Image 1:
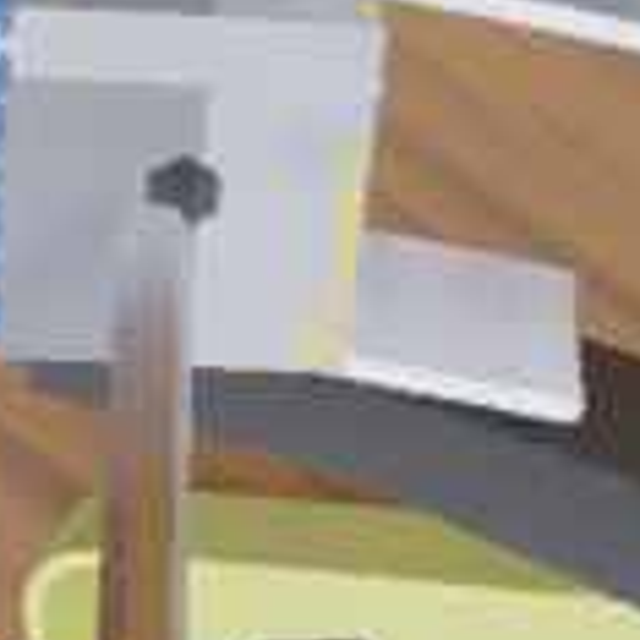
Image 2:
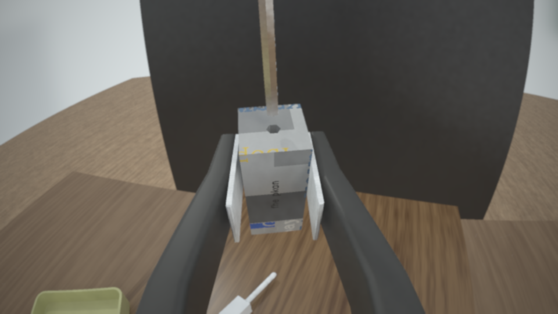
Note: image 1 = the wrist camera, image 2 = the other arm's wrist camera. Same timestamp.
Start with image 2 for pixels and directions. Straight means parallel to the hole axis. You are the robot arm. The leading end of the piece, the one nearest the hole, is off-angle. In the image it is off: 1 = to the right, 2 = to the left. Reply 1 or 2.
1

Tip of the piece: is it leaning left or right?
Right.

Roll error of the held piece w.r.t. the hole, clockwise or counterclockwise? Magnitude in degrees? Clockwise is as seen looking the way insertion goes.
24 deg counterclockwise

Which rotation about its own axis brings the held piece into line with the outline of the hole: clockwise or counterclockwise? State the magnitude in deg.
24 deg clockwise

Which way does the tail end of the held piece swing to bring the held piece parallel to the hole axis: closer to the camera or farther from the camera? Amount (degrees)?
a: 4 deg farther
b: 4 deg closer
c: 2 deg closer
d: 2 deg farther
c

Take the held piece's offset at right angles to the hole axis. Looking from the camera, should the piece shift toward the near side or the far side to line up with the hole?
Near side

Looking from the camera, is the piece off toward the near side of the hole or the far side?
Far side

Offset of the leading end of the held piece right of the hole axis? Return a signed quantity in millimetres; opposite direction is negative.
-0.2
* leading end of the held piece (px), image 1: (155, 231)
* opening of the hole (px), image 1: (183, 193)
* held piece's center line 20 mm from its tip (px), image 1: (148, 434)
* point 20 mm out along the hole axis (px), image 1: (196, 371)
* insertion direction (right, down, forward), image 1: [-0.06, -0.67, 0.74]
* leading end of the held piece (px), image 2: (272, 113)
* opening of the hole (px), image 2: (273, 129)
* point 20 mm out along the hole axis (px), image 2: (272, 73)
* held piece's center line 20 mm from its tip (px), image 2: (268, 53)
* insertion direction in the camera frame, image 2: [-0.01, 0.68, 0.73]
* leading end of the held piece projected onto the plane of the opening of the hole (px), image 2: (272, 125)
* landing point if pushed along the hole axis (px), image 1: (153, 191)
